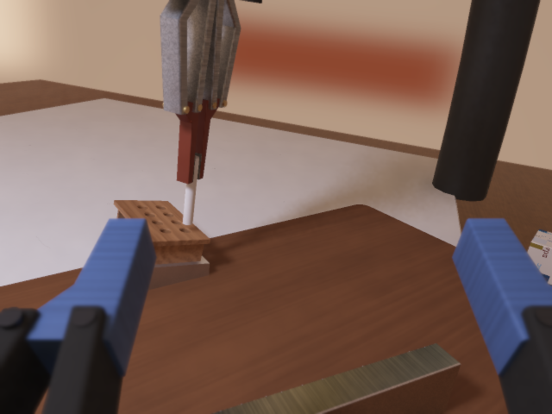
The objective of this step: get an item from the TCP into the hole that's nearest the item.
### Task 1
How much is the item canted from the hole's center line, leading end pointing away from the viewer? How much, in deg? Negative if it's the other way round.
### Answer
4
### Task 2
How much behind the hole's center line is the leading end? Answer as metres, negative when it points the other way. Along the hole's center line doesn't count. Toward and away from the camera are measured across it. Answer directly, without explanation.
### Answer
-0.0003
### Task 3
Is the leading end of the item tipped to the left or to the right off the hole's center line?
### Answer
Right
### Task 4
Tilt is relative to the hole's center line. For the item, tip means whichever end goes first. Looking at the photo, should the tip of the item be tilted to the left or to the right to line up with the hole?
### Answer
To the left.
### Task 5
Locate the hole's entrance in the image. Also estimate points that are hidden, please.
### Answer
(185, 230)
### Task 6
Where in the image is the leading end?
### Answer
(187, 223)
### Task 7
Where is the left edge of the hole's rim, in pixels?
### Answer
(180, 229)
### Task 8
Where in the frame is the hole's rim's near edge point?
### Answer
(185, 232)
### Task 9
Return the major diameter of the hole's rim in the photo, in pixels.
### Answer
11
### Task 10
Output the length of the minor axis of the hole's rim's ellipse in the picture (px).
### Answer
4
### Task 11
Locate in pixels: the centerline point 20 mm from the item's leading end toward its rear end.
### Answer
(190, 198)
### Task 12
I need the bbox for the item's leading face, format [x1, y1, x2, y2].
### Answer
[182, 220, 192, 225]
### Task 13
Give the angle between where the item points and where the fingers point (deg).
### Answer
0
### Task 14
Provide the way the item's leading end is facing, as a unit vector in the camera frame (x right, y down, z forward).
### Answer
[-0.16, 0.92, 0.37]
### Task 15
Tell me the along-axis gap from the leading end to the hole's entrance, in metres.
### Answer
0.0061
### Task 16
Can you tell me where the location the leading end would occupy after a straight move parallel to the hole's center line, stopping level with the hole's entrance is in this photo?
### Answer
(186, 230)
